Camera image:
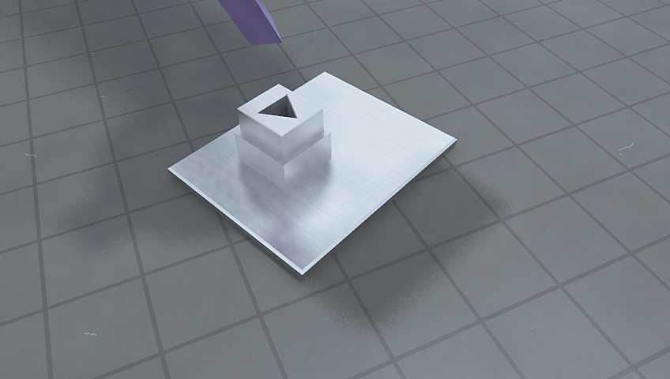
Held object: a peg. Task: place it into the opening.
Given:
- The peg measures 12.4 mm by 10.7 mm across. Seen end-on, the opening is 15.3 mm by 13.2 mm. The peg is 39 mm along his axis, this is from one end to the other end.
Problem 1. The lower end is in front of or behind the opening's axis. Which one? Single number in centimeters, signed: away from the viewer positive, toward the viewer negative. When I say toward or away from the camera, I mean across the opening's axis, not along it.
0.63
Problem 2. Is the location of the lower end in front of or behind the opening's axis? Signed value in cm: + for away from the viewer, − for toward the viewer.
0.63
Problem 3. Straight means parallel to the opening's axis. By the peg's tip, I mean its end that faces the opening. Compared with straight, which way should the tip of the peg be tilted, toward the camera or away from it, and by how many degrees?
Toward the camera, 20.2°
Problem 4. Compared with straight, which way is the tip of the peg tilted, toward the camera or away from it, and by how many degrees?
Away from the camera, 20.2°
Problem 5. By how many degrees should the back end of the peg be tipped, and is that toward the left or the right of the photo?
19.4°, toward the right.
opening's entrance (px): x=279, y=107
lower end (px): x=268, y=35
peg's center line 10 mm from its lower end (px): x=256, y=17
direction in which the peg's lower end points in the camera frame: [0.30, 0.35, 0.89]
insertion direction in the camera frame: [0.02, 0.70, 0.71]
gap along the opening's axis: 2.69 cm
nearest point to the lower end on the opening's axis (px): x=273, y=44
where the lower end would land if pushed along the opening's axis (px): x=275, y=98
